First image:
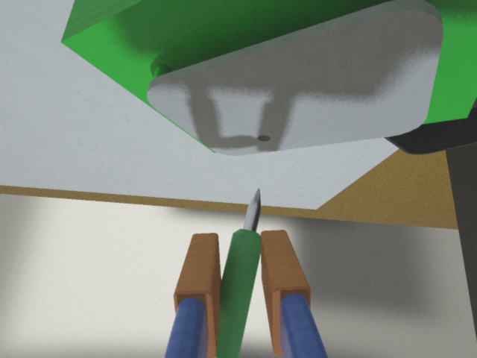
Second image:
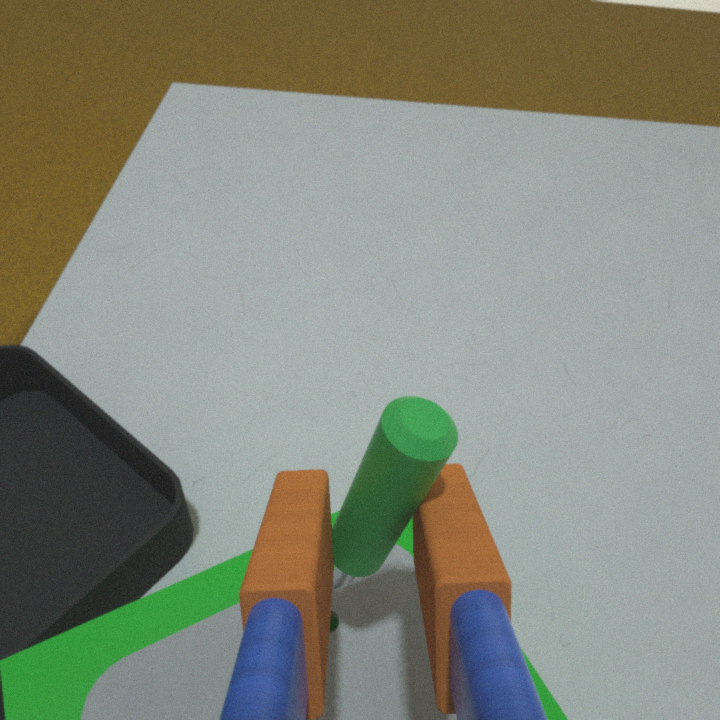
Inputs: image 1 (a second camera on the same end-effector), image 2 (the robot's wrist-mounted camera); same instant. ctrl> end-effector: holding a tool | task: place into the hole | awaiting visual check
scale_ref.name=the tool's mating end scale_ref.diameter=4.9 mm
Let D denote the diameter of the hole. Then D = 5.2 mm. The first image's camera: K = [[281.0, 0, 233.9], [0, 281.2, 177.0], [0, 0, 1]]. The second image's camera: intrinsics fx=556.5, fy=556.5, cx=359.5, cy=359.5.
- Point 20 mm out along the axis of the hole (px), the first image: [261, 187]

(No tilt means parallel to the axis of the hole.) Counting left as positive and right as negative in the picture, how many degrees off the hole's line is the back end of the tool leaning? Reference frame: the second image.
-9°

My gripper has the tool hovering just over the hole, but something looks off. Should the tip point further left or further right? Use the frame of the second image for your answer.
Further right.
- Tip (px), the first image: [259, 188]
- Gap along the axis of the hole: 20.7 mm
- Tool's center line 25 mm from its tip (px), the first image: [243, 256]
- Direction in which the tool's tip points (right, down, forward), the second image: [-0.24, 0.68, 0.69]
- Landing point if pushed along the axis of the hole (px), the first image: [261, 138]
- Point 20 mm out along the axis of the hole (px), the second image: [331, 587]
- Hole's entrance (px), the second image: [328, 621]
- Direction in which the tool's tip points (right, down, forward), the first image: [0.24, -0.93, 0.28]

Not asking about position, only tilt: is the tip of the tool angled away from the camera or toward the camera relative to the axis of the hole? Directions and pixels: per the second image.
Toward
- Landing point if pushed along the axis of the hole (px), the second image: [331, 621]
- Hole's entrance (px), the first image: [263, 138]
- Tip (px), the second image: [336, 586]
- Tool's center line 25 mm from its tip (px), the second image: [366, 529]

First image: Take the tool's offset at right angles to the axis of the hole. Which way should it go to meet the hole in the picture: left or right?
Right

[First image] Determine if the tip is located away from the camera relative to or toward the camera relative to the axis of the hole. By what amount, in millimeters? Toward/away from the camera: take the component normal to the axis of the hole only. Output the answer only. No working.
0.1 mm toward
